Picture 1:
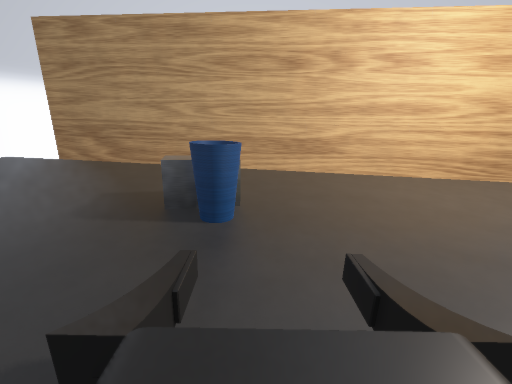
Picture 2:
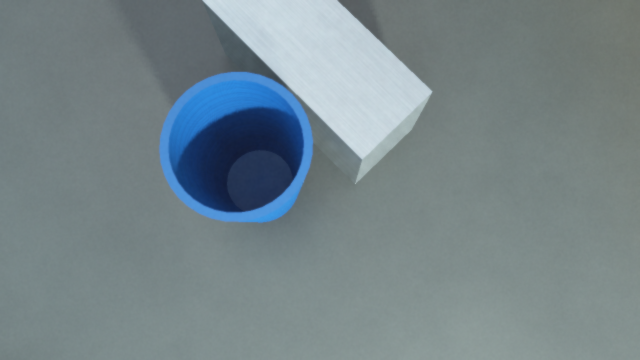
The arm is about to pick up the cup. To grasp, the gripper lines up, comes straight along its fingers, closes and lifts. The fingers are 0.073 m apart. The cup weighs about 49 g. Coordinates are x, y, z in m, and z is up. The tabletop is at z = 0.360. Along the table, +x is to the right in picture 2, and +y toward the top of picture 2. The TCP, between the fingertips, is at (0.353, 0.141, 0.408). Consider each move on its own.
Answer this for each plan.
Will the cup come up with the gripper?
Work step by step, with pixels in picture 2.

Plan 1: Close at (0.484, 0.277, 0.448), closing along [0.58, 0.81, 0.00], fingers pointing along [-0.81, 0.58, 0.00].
Open fingertips: (197, 234) and (306, 88)
Their height above the table: 0.088 m
Way in: clear.
The fingers overlap it by 0.022 m from their tips.
Width at the pads: 0.056 m
Once gripped, the pads press on it about 20° from head-on.
Weight: about 49 g
Center of mass: (250, 167)
The pads can hold that.
Answer: Yes

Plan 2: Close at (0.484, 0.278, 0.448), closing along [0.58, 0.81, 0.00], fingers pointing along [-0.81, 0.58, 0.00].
Open fingertips: (197, 232) and (307, 87)
Their height above the table: 0.088 m
Way in: clear.
The fingers overlap it by 0.023 m from their tips.
Width at the pads: 0.057 m
Once gripped, the pads press on it about 20° from head-on.
Weight: about 49 g
Center of mass: (250, 167)
The pads can hold that.
Answer: Yes
